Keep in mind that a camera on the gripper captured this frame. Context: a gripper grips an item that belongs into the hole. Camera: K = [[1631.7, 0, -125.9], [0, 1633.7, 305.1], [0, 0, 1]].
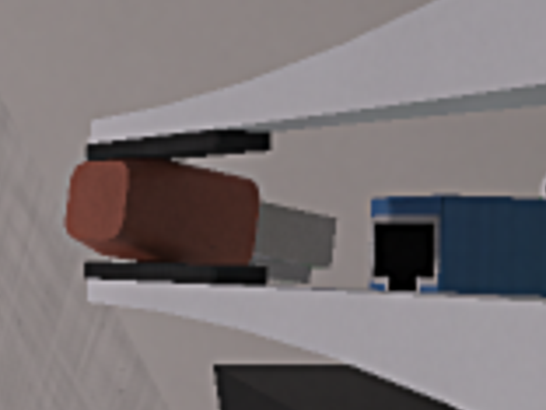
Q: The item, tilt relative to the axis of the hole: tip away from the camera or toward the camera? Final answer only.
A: away
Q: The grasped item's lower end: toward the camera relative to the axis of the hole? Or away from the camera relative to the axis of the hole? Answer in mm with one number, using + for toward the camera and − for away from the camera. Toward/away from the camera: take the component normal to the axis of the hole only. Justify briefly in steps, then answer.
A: Tip at (301, 242), hole at (403, 249)
Gap along the axis ≈ 13.2 mm
Pushed straight in, it lands at (383, 244)
Its miss has a component of 19.9 px away from the camera
Scale that way ≈ 4.8 px/mm
Offset = 19.9 / 4.8 = 4.1 mm
Final answer: -4.1
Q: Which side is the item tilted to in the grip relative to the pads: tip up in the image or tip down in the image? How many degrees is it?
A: down, 7 deg
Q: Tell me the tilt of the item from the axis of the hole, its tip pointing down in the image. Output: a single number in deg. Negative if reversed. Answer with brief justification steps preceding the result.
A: Tip at (301, 242)
30 mm back along its center line: (132, 207)
If it were straight, that would be at (100, 238)
The difference has a component of 31.3 px up in the image
At about 8.05 px/mm, that's 31.3 / 8.05 = 3.9 mm
Its tail end leans asin(3.9 / 30) = 7° that way, so its tip points down in the image
Final answer: 7
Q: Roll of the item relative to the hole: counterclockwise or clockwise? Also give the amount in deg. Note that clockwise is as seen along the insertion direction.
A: 0 deg
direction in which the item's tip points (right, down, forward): [0.83, 0.12, 0.54]
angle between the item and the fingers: 78 deg
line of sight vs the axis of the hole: 52 deg
